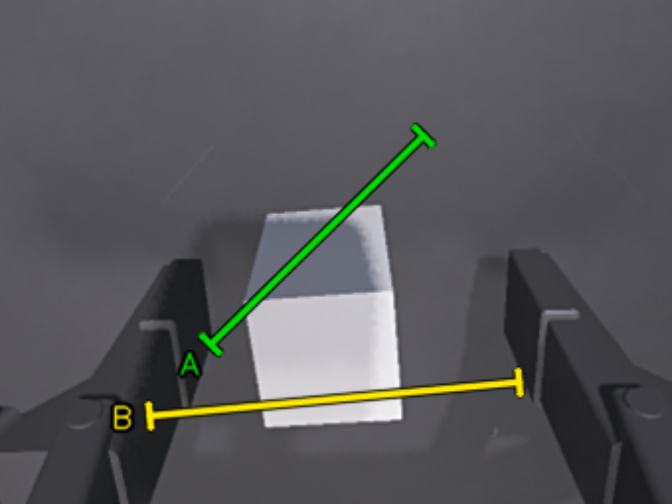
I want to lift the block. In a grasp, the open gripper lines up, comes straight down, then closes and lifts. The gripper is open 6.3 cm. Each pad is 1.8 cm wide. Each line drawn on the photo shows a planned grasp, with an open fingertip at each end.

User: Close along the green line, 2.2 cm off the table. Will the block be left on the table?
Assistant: Yes.
